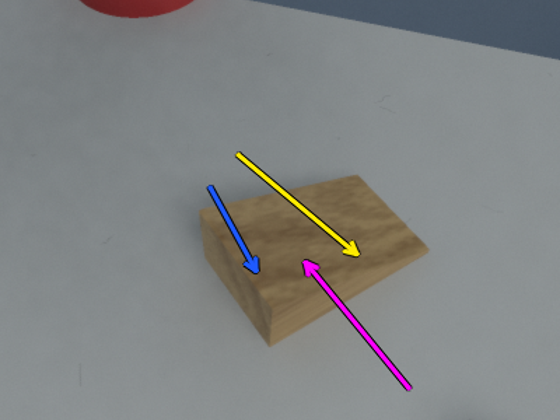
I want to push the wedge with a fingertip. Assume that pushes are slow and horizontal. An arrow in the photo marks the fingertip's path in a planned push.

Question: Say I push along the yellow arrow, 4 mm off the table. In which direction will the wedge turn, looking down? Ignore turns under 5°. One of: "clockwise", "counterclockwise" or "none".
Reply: clockwise
